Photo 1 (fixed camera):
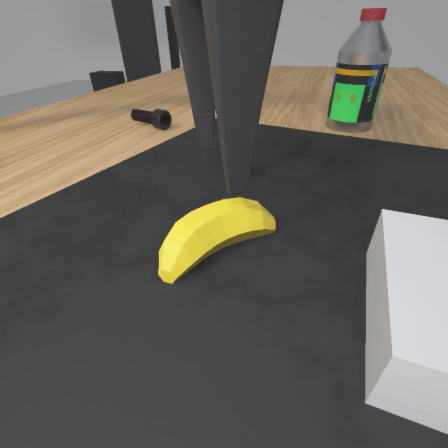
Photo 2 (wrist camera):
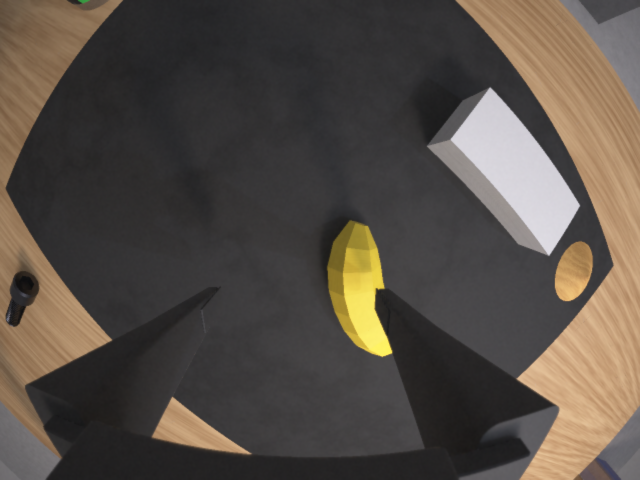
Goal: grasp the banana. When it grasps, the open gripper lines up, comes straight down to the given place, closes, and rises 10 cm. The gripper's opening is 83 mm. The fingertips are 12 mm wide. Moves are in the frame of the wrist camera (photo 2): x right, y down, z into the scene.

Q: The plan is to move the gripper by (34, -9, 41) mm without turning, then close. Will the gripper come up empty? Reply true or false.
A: false

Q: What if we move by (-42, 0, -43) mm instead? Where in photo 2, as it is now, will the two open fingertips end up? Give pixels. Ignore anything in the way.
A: (113, 307) and (289, 320)

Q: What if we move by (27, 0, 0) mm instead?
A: (270, 298) and (422, 296)
